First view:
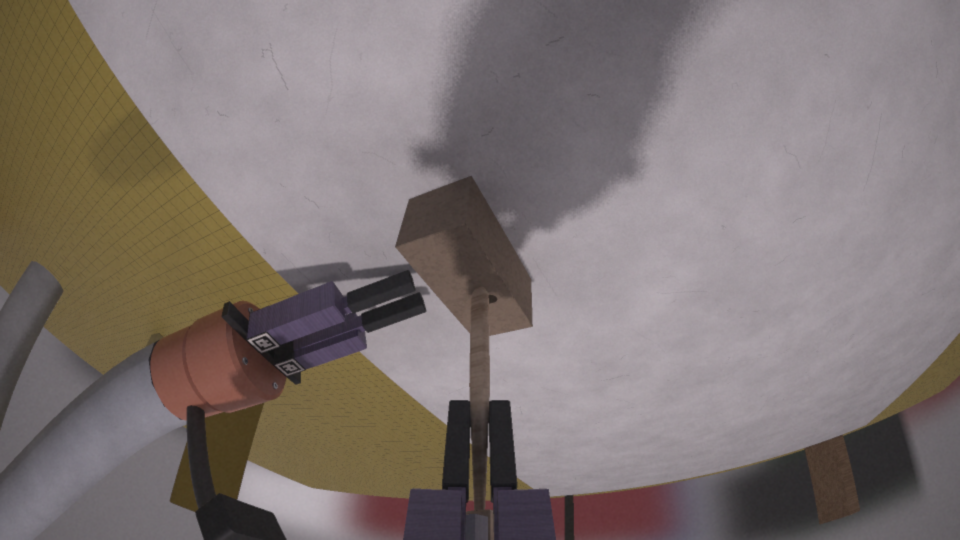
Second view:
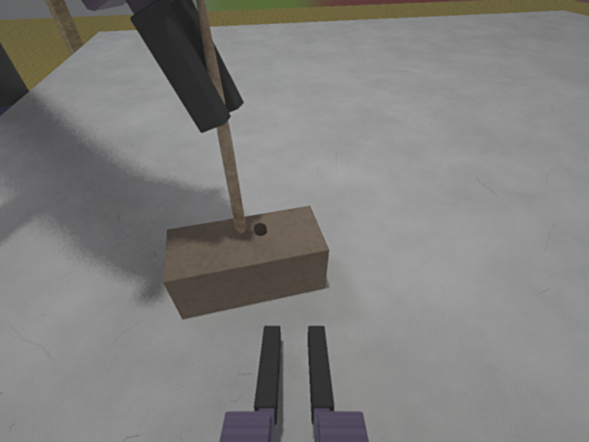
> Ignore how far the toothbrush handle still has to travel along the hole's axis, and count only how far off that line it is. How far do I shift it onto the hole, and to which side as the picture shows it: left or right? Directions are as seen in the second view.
10.6 mm to the right

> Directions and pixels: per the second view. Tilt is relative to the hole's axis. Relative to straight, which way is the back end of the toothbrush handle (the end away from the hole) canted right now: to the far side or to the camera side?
Far side

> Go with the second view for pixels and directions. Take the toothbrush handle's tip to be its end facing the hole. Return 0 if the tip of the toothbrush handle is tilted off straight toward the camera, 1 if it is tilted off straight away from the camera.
0

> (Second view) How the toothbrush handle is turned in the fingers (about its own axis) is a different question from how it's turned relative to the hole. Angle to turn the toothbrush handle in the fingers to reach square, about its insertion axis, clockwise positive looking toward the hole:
+29°
